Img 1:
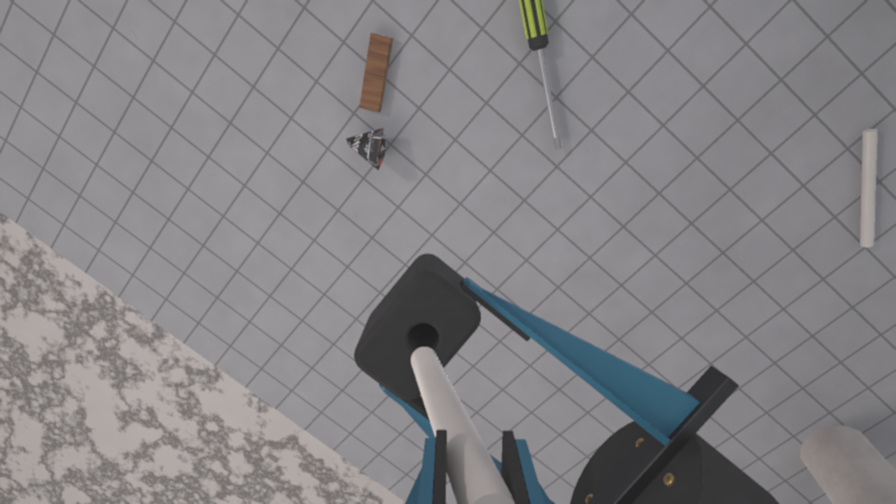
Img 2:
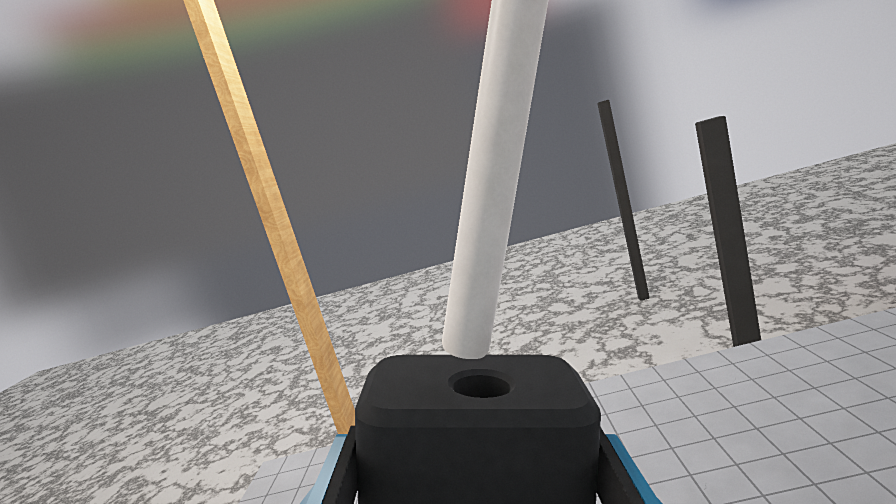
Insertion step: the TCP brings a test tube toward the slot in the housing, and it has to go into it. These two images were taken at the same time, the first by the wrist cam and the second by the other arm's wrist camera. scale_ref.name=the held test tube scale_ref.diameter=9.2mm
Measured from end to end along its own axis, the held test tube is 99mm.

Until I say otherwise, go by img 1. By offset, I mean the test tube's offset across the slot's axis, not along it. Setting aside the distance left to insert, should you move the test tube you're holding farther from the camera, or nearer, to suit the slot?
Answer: Nearer

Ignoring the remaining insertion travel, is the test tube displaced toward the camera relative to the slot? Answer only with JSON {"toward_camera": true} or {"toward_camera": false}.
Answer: {"toward_camera": false}

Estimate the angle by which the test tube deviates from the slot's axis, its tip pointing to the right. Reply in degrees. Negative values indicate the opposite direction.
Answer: -7

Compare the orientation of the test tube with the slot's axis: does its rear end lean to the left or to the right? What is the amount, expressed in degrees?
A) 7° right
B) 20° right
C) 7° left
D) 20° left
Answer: A

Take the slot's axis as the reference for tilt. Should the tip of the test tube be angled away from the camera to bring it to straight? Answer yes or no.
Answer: no

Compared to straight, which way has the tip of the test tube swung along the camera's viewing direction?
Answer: Away from the camera

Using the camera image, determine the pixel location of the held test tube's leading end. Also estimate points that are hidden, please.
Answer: (423, 359)

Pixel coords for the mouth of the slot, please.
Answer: (423, 339)

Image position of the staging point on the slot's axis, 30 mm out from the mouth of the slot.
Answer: (422, 369)

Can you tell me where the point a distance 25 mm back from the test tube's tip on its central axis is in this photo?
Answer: (432, 380)

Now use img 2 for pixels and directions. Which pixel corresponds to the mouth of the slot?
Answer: (481, 382)

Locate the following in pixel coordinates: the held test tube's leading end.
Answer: (464, 349)

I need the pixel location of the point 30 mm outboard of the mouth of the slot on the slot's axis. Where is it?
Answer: (483, 234)

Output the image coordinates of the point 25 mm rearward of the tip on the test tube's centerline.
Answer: (485, 222)

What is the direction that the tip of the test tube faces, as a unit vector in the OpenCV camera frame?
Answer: [-0.14, 0.97, 0.22]

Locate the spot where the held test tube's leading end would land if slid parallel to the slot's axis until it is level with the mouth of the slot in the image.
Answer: (464, 389)

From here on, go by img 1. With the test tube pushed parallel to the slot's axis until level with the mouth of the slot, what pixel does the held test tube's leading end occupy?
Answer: (423, 351)
